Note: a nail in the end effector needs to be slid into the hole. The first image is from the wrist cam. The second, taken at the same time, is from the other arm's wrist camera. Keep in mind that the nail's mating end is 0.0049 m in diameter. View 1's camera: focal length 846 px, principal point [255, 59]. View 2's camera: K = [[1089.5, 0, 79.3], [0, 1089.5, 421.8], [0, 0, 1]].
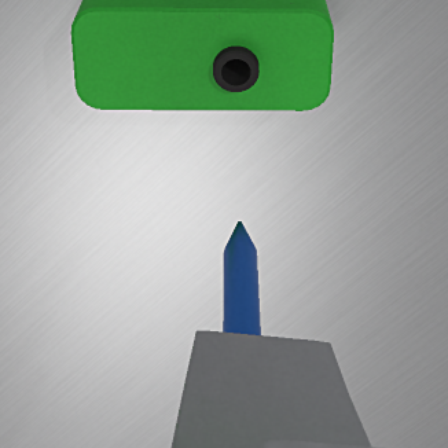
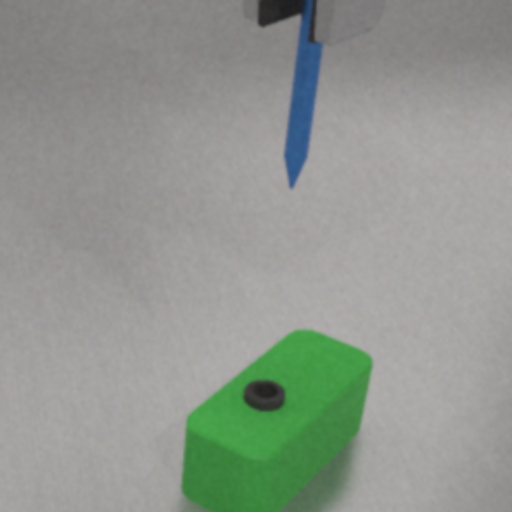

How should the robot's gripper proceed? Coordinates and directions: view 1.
It's lined up and straight, so guide it straight in.
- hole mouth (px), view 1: [236, 72]
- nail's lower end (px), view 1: [239, 222]
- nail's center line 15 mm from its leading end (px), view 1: [241, 287]
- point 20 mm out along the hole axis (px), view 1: [236, 119]
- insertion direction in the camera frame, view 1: [-0.03, -0.43, 0.90]
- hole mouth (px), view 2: [265, 390]
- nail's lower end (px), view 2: [291, 188]
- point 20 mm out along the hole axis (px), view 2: [274, 320]
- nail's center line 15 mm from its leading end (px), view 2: [300, 120]
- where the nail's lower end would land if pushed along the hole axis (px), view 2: [264, 390]
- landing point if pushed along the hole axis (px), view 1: [236, 72]

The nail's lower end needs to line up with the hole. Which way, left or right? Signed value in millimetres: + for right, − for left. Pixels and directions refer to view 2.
+0.1
